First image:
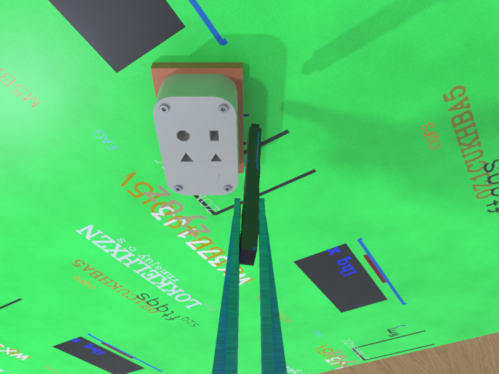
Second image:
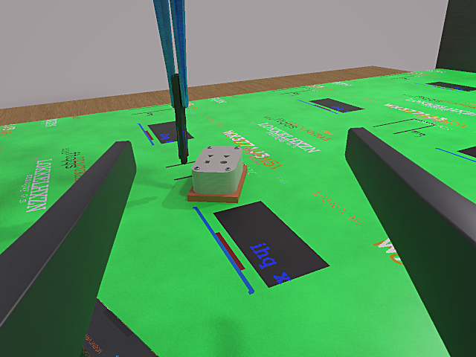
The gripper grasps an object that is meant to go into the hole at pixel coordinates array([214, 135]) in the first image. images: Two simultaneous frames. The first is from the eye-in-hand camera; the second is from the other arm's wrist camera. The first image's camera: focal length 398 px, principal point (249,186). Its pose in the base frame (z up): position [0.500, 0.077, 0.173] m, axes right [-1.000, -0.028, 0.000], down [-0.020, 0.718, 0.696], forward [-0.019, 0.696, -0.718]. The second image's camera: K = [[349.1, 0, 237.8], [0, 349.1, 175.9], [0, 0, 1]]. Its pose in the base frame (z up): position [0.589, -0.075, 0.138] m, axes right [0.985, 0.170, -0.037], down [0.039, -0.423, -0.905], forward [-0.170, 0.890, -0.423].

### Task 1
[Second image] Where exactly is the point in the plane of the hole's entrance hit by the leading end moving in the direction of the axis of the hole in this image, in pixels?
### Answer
(184,163)
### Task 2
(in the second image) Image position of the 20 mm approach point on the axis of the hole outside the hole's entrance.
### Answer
(205,139)
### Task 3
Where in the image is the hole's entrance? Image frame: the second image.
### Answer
(206,161)
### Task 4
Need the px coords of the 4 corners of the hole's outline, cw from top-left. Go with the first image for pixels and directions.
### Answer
(209,130), (218,130), (219,140), (210,140)
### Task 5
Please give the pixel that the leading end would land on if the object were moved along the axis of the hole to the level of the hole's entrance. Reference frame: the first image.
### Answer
(254,128)
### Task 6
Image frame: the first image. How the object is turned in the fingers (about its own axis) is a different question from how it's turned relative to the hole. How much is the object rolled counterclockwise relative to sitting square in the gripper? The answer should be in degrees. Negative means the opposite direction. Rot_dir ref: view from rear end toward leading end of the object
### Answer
-7
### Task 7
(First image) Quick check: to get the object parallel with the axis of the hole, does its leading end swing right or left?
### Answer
left
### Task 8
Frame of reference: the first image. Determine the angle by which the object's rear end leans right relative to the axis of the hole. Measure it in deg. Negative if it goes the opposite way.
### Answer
-2
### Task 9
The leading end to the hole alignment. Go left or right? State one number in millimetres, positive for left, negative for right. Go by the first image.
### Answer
18.1
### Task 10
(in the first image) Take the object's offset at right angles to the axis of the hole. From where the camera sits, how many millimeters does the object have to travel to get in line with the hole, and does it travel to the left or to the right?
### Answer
18.1 mm, to the left
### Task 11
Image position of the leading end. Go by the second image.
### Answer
(184,163)
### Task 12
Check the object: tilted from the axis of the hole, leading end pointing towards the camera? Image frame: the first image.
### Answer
no
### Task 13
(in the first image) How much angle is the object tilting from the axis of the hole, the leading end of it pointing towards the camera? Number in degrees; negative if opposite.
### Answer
-2
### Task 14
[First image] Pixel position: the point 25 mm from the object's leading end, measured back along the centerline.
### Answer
(252,163)
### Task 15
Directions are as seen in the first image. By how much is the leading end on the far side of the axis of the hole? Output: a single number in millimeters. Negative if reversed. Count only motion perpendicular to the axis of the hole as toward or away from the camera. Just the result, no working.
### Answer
-5.5
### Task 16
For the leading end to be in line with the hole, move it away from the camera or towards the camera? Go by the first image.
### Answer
away
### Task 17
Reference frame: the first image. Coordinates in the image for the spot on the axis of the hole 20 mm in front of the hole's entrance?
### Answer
(211,164)
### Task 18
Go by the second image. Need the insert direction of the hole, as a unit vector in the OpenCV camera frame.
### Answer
[0.04, 0.91, 0.42]
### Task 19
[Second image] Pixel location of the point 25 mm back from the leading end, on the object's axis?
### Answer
(182,135)
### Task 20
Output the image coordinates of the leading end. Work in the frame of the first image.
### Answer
(254,128)
